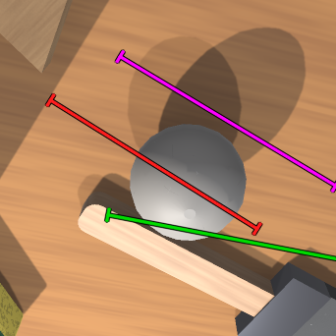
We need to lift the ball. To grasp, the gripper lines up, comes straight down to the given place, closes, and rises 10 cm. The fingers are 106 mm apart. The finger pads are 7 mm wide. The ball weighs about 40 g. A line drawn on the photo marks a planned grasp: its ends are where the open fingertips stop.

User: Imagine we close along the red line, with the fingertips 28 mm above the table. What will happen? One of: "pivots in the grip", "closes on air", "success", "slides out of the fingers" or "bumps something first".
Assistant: success
